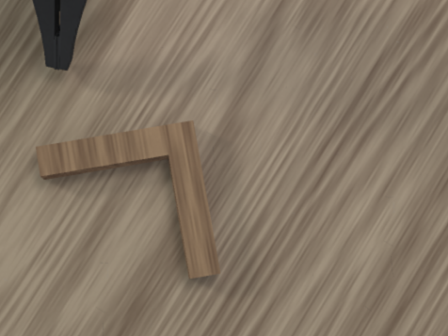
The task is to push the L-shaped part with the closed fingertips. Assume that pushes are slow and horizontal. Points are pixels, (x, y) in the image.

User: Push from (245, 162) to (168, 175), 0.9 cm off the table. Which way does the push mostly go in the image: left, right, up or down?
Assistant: left

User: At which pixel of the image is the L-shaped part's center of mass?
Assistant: (150, 178)

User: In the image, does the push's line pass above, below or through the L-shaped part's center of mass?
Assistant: Through it

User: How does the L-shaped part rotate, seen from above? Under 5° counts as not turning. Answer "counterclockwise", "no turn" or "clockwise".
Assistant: no turn
